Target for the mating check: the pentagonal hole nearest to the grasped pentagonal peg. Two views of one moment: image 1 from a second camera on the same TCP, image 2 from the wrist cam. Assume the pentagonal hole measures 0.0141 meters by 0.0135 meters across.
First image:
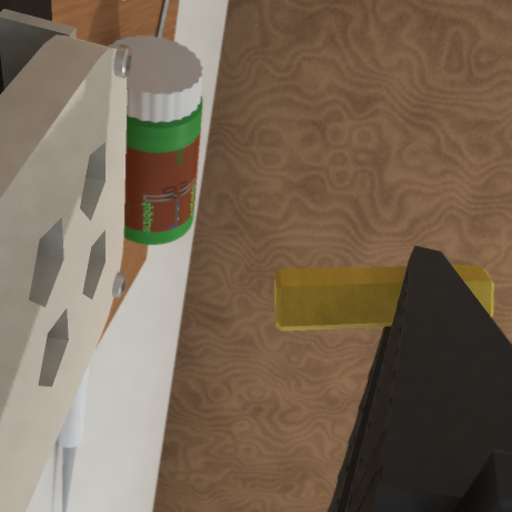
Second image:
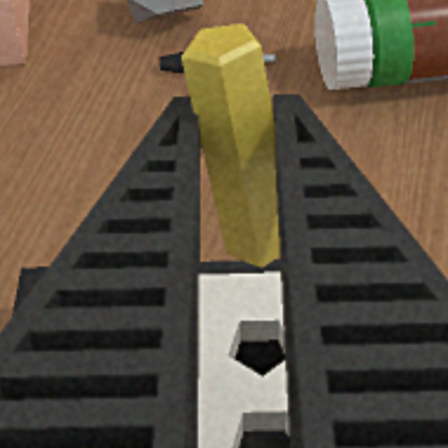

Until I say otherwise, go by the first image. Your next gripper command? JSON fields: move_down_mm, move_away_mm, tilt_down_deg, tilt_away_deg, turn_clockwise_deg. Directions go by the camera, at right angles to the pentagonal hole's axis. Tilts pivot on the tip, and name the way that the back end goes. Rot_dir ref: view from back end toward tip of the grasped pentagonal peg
{"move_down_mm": -0.1, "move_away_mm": 0.1, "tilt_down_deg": 13, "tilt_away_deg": -1, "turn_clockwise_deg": -1}
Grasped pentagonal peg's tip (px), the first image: [275, 301]
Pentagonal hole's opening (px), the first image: [95, 266]
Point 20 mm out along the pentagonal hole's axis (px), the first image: [203, 287]
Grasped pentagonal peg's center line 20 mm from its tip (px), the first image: [374, 298]
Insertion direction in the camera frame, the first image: [-0.96, -0.20, -0.20]
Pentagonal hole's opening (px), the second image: [260, 345]
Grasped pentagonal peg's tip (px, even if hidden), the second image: [261, 246]
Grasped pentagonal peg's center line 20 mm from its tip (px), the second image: [244, 161]
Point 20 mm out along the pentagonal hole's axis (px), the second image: [261, 290]
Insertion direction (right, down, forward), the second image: [0.02, 0.74, 0.67]
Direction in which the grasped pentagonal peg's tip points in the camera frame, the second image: [0.16, 0.84, 0.52]
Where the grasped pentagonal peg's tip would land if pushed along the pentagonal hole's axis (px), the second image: [260, 345]
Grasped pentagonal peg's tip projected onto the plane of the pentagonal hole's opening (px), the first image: [95, 266]
